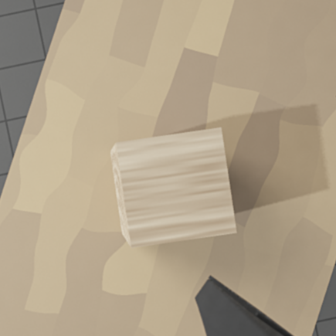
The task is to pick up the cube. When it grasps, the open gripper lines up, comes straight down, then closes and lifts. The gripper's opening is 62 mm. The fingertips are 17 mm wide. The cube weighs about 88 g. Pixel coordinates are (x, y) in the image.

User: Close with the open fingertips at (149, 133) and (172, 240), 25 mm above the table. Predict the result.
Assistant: It's held firmly, and lifts cleanly.
